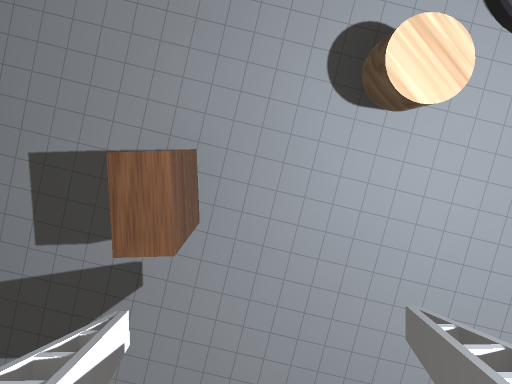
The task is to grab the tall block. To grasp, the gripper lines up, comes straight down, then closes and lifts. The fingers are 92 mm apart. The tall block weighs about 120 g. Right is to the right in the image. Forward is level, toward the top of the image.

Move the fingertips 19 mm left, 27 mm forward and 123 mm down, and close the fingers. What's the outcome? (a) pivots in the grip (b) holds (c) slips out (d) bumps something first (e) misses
d
